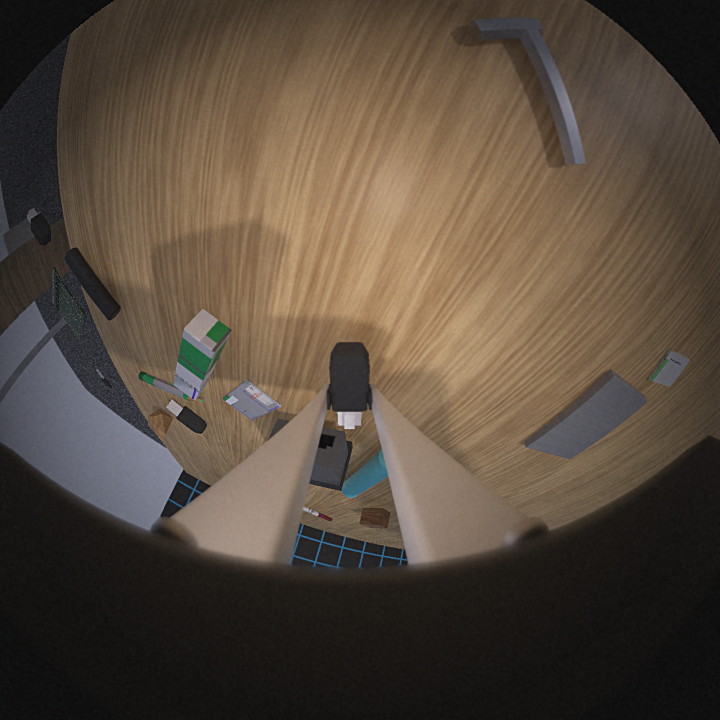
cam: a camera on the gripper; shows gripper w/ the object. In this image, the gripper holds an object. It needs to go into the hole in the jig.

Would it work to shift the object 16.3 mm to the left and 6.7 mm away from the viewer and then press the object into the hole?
Not yet. Tilt the object's rear end 4° to the left and 5° toward the viewer, pivoting on its leading end. Twist it 13° clockwise, as seen from its rear end. Then make that move, and slide it straight in.
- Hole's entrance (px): (323, 439)
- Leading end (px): (349, 420)
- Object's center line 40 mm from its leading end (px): (349, 361)
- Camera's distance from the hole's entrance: 16.6 cm
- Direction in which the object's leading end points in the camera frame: [0.00, 0.79, 0.61]
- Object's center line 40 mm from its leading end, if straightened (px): (343, 367)
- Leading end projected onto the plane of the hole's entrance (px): (352, 443)
